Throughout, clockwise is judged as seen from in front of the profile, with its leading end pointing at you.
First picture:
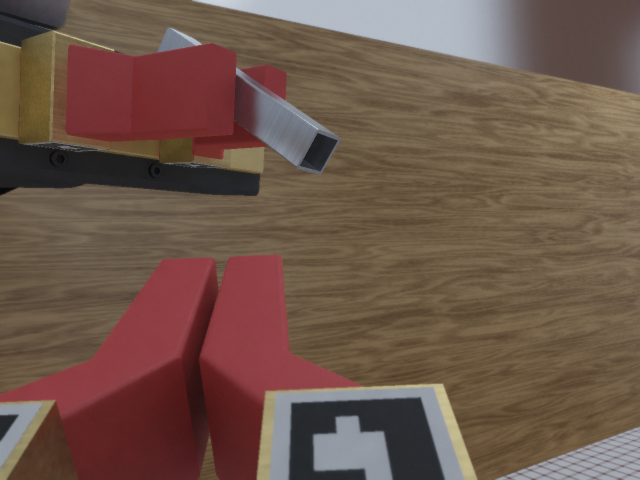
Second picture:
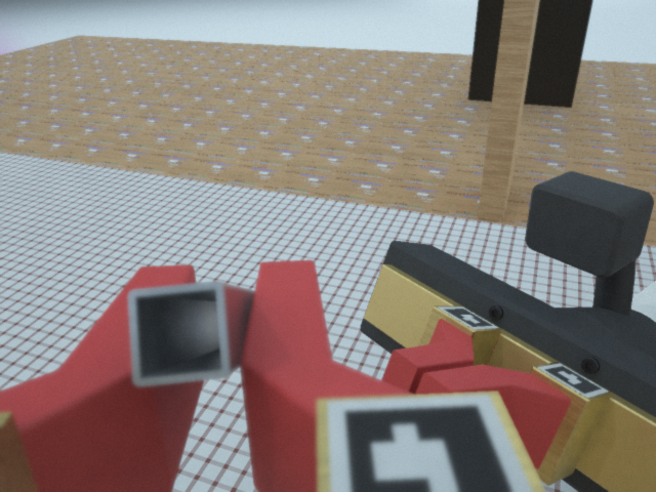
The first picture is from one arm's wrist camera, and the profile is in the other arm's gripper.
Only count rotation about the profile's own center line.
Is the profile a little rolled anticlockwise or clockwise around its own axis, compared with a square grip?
Clockwise
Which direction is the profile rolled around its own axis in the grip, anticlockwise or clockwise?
Clockwise
